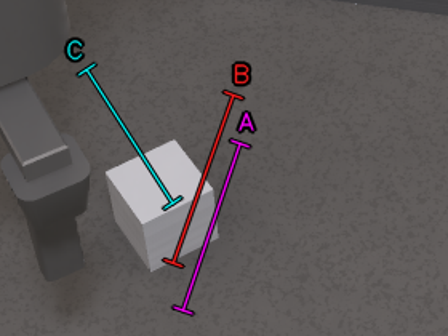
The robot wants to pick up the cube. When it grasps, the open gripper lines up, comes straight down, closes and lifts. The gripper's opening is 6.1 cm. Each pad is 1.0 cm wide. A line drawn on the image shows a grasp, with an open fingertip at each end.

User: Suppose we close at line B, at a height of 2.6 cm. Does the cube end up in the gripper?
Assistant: No.
